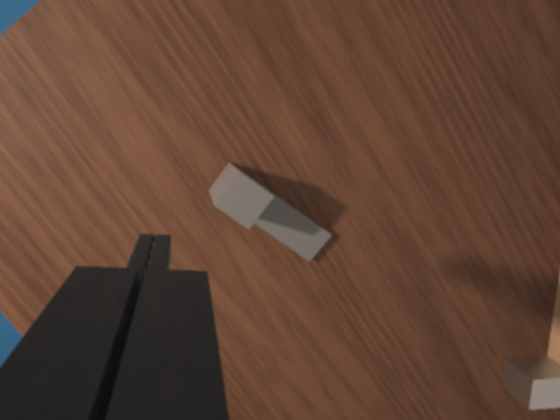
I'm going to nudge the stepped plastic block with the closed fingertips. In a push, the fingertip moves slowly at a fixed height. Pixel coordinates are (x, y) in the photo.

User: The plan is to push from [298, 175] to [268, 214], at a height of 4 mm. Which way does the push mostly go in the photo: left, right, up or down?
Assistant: down

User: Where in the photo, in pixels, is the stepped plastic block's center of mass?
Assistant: [251, 201]

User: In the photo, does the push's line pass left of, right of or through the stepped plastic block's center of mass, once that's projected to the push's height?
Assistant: Right of it

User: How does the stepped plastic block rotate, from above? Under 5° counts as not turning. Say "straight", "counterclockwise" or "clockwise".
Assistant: clockwise
